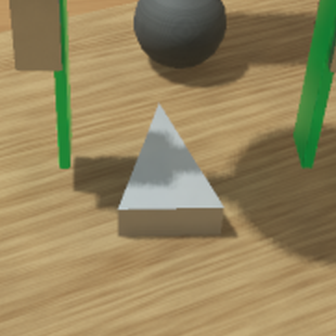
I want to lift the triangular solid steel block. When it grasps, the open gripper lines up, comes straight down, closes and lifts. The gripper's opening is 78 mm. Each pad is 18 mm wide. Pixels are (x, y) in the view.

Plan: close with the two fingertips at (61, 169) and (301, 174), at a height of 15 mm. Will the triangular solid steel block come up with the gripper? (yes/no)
no
